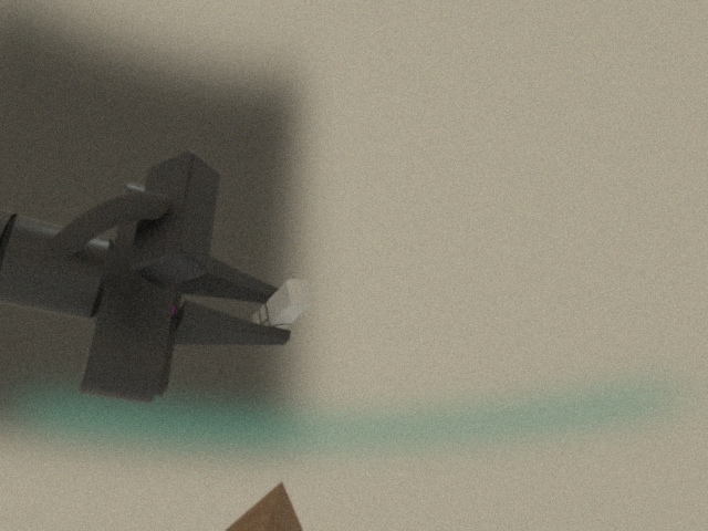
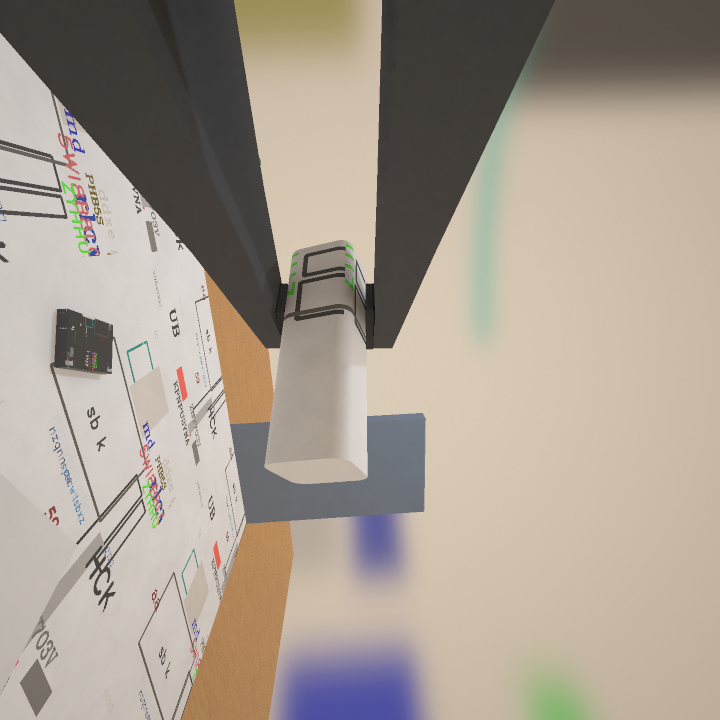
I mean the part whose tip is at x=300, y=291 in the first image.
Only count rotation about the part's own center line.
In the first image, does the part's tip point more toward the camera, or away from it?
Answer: toward

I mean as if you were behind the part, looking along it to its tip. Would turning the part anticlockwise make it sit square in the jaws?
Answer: yes
